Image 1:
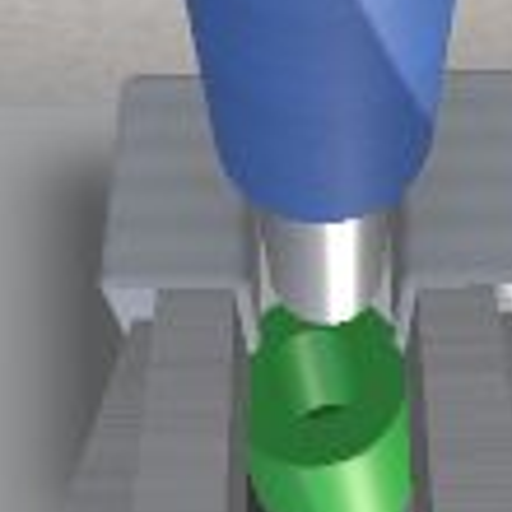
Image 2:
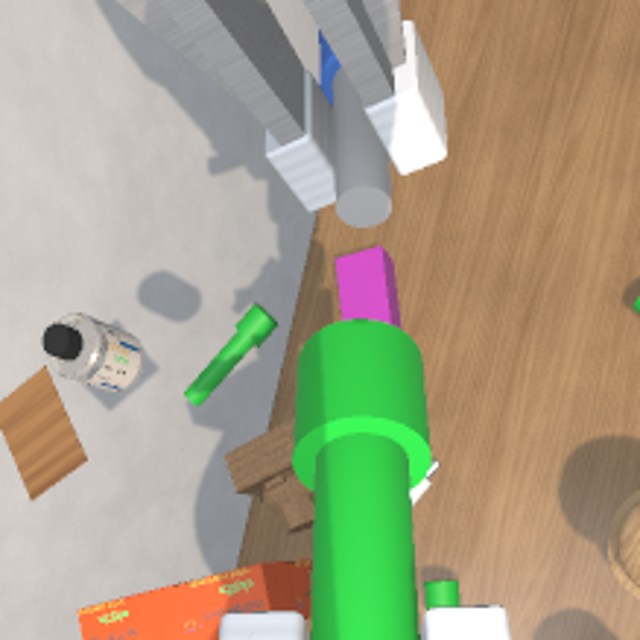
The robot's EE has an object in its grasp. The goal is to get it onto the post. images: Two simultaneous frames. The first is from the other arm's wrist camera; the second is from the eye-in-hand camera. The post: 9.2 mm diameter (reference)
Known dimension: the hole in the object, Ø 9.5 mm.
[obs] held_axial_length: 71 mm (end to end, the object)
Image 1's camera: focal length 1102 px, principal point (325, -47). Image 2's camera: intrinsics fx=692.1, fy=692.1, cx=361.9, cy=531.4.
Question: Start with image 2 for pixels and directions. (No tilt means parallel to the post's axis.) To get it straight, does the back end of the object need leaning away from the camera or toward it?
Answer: Away from the camera
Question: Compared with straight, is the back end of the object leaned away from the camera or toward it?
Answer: Toward the camera
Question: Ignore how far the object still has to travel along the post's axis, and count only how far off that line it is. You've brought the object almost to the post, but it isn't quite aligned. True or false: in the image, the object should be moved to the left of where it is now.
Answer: False
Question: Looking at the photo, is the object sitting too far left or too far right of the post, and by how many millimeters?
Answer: Too far left, 1.6 mm
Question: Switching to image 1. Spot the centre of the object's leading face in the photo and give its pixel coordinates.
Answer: (315, 373)
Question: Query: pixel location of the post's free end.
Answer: (326, 265)
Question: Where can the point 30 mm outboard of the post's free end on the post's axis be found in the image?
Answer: (328, 364)
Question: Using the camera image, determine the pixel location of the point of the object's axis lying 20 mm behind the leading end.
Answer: (336, 463)
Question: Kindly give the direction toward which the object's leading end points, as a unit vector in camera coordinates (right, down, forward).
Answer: [-0.11, -0.76, -0.64]
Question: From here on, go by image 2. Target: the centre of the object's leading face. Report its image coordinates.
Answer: (360, 367)
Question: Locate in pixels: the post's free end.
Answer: (364, 207)
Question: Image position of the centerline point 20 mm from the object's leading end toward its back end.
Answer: (362, 473)
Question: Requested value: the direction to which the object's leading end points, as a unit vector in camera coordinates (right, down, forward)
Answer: [-0.01, -0.84, 0.54]
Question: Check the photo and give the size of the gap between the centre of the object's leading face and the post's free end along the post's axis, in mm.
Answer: 29.3
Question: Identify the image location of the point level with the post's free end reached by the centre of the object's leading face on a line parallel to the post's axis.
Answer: (354, 206)
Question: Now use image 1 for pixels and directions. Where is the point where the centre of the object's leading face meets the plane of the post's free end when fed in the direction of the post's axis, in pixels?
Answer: (309, 277)
